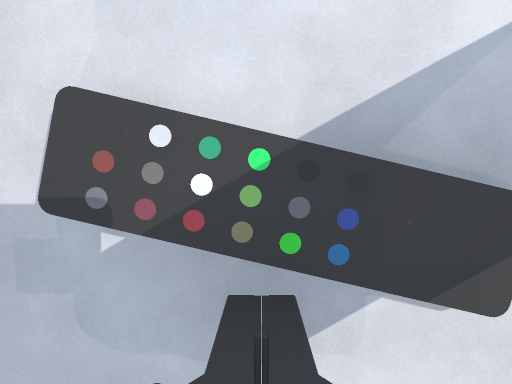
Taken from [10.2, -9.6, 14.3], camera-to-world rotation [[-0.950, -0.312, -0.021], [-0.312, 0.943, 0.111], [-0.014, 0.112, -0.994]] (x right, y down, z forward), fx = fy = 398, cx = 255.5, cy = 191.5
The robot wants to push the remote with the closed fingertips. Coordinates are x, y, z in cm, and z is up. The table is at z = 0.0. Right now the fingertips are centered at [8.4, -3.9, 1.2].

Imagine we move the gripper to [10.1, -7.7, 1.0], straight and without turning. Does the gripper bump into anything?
Yes.
